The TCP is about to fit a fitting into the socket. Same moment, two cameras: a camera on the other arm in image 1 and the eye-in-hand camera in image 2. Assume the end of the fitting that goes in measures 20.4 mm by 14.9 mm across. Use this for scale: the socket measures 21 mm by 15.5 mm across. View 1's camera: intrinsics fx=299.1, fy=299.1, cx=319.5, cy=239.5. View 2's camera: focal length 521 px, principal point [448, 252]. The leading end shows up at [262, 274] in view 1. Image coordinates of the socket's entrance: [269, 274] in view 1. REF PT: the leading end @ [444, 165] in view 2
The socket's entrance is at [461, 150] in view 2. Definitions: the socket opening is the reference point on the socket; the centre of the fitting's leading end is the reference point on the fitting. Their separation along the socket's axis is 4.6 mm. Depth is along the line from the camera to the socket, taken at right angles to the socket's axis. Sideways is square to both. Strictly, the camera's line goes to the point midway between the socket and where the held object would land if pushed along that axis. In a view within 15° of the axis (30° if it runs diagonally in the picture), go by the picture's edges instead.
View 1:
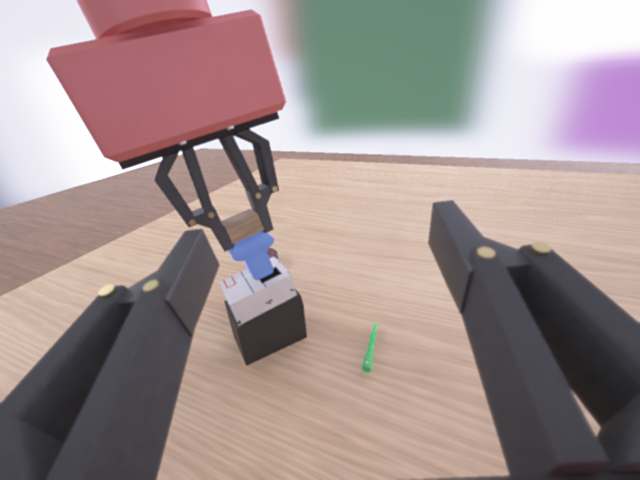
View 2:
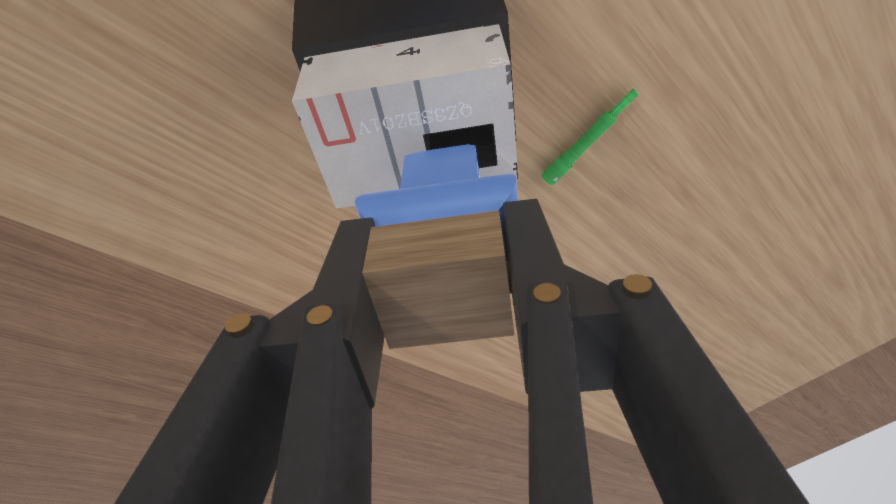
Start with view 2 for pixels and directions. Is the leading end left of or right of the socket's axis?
Left
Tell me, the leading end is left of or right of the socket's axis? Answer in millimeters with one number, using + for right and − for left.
-5.6
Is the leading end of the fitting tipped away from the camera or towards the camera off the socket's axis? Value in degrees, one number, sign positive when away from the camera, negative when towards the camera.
8
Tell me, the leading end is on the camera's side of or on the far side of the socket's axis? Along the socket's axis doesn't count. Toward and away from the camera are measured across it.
Far side
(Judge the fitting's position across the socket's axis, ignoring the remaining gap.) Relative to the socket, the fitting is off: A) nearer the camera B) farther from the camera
B
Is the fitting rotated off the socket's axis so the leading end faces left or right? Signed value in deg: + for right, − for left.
2
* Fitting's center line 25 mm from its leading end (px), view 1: [253, 251]
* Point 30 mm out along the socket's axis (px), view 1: [260, 249]
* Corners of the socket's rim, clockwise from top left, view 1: [256, 275], [275, 266], [282, 273], [261, 283]
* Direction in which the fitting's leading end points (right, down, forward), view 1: [0.27, 0.86, 0.43]
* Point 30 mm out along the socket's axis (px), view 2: [469, 217]
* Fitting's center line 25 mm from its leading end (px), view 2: [443, 213]
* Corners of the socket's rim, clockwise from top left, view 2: [422, 134], [493, 123], [497, 165], [431, 175]
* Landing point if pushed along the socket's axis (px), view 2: [443, 156]
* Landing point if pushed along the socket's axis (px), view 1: [264, 278]
